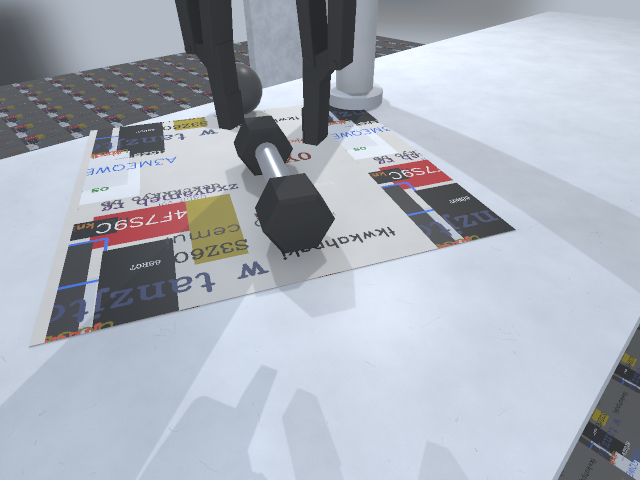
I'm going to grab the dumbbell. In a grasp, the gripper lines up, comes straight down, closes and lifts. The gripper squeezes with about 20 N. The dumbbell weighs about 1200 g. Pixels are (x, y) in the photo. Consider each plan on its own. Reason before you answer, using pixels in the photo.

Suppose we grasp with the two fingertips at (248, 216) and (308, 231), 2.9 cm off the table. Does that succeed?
Way in: clear.
The fingers overlap it by 2.3 cm from their tips.
They meet a corner or a slope.
That's too steep for friction to hold.
Answer: No

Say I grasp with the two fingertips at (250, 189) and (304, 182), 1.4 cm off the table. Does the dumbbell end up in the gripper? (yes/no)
Way in: clear.
The fingers overlap it by 2.4 cm from their tips.
Width at the pads: 2.4 cm
Once gripped, the pads press on it head-on.
Weight: about 1200 g
Center of mass: (276, 174), 0.0 cm horizontally from the middle of where it's gripped
The pads can hold that.
Answer: yes
